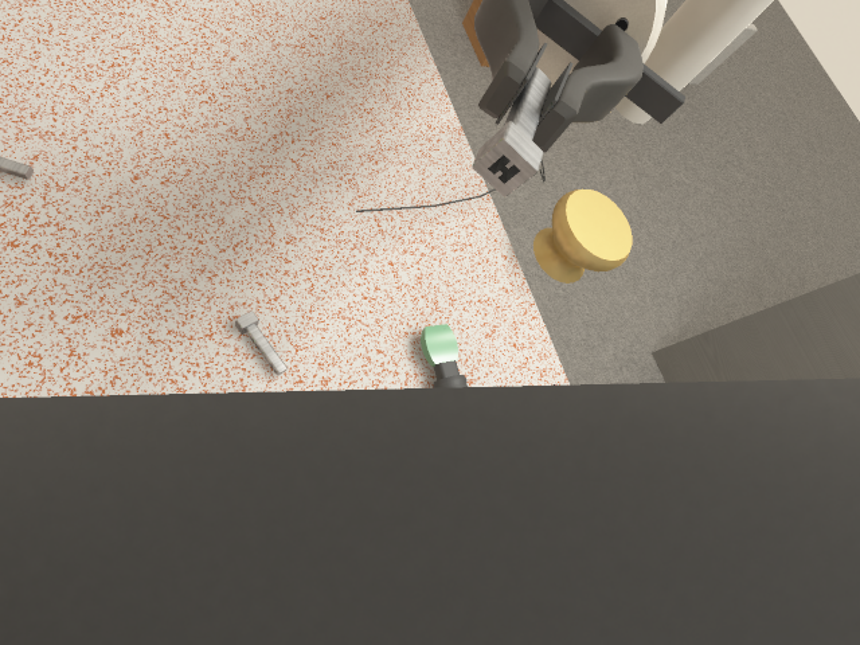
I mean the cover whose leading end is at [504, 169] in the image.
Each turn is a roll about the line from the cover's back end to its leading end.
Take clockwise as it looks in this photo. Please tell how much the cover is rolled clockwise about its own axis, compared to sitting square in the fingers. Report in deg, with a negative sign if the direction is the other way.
11

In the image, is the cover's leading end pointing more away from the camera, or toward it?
Toward

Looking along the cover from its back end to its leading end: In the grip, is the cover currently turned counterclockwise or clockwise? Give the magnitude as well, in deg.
11 degrees counterclockwise

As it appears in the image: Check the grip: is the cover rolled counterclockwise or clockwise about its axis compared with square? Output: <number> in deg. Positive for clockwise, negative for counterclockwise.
11

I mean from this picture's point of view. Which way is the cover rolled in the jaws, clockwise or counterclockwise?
Clockwise
